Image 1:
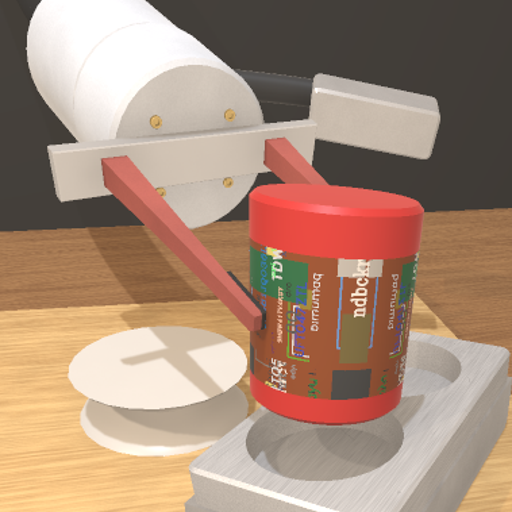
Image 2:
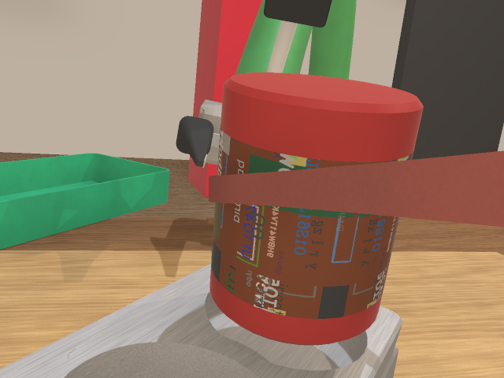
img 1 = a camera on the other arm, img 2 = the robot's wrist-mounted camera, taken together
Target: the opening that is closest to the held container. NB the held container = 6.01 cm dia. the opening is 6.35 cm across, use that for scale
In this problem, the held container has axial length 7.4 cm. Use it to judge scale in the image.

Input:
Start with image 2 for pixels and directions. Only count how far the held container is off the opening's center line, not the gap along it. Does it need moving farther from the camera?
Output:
Yes.

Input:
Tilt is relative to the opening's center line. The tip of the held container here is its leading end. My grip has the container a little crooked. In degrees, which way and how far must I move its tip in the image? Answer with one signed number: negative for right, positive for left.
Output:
5.2°

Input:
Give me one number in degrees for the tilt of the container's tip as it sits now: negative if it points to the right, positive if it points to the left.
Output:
-5.2°

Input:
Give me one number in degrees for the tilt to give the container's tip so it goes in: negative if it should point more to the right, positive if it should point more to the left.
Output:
+5.2°

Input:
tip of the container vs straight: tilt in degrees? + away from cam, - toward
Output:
+5.5°

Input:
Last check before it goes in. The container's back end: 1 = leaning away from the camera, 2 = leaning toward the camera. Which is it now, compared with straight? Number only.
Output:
2

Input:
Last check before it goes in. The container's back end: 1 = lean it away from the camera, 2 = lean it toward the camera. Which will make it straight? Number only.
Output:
1
